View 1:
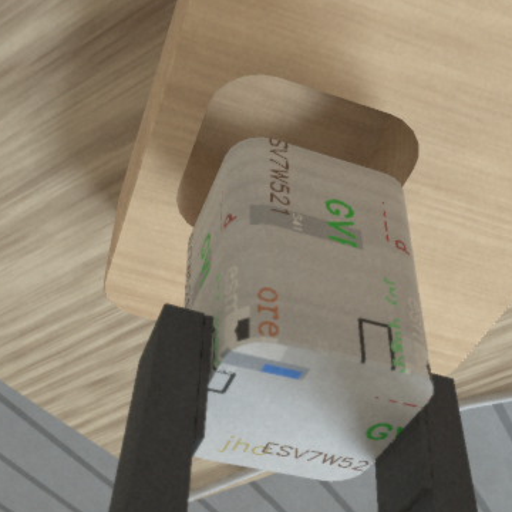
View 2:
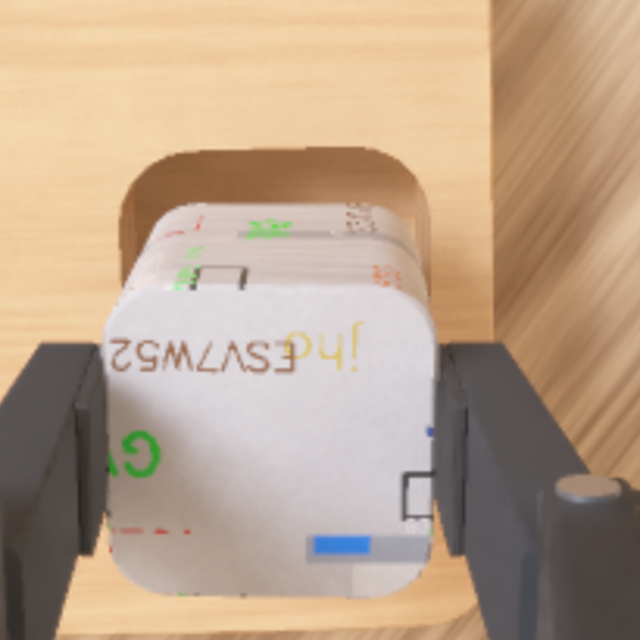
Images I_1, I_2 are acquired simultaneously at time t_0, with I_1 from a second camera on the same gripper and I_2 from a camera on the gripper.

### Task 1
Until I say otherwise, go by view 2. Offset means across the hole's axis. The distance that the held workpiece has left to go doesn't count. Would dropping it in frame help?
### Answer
No

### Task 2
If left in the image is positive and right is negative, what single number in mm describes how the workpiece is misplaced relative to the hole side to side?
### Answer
-0.6 mm

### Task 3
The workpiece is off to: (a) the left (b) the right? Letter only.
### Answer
b

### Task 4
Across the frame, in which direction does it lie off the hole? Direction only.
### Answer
right

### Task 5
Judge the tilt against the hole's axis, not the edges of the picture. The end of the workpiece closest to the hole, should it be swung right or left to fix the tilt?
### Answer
It should be swung left.

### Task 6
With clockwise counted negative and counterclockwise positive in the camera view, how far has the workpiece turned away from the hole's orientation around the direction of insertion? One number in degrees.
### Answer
-2°

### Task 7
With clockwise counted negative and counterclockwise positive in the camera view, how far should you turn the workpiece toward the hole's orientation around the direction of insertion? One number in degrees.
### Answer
+2°
